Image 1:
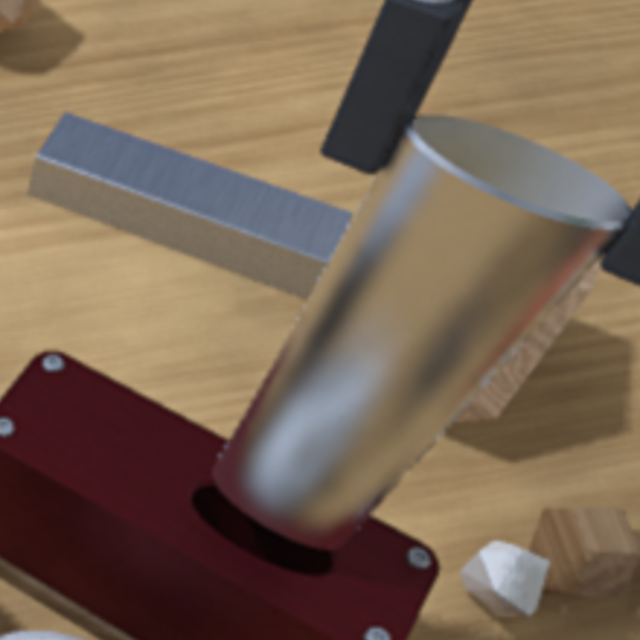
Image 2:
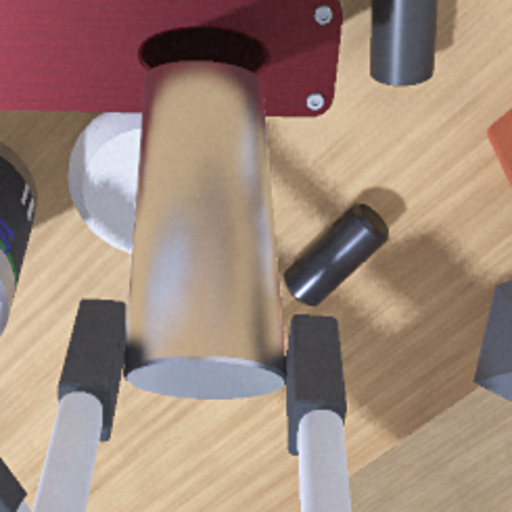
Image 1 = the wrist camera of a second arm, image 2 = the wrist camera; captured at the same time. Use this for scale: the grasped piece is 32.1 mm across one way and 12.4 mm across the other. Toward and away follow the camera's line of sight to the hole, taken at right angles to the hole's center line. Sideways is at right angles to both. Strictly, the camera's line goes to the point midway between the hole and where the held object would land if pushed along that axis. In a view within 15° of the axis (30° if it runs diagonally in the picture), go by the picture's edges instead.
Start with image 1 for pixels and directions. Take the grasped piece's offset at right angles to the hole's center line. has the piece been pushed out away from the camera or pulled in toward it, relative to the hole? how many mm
pulled in toward the camera, 1.9 mm

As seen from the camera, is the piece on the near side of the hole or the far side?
near

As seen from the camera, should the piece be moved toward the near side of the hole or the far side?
far

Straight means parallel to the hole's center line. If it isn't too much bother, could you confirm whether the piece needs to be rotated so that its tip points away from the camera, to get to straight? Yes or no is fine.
No

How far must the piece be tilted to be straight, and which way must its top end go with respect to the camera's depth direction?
7 degrees, top end away from the camera

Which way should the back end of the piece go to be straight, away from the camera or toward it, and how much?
Away from the camera, 7 degrees.

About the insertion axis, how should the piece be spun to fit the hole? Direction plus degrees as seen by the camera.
CCW 2°

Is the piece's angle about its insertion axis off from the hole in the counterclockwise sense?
No.

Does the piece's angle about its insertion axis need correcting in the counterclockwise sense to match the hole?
Yes.
